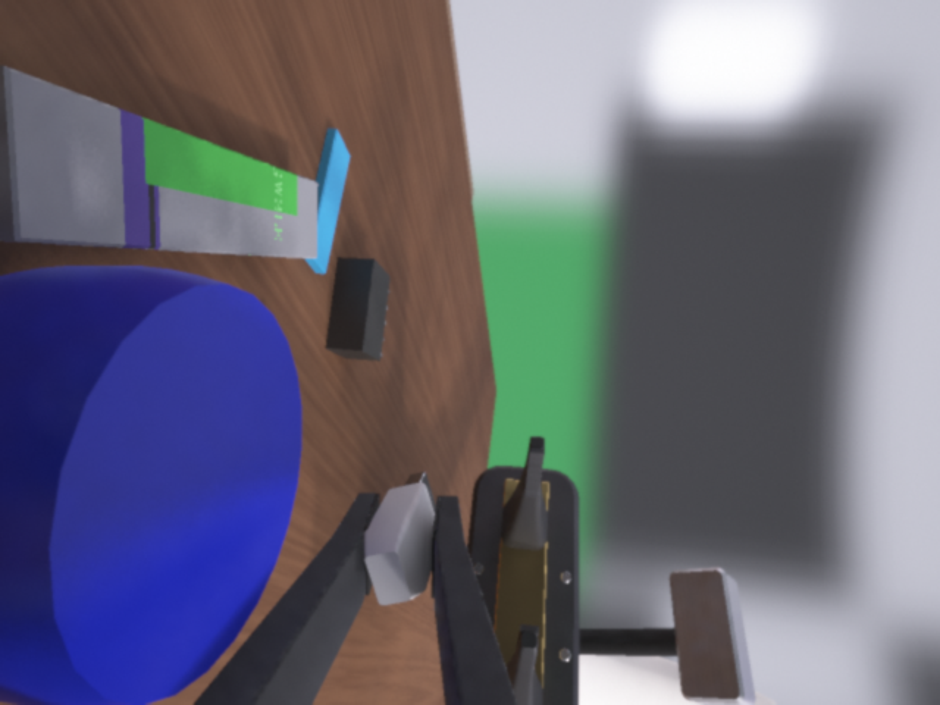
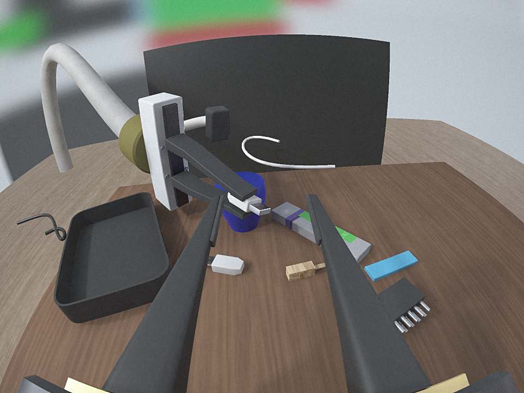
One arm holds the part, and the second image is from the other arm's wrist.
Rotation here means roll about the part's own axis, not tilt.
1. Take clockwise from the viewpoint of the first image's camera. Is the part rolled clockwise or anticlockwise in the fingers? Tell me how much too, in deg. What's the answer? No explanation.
Anticlockwise, 17°

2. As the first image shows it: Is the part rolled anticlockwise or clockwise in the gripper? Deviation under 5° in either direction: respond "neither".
Anticlockwise

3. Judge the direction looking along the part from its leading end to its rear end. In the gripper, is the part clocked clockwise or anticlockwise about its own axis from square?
Clockwise
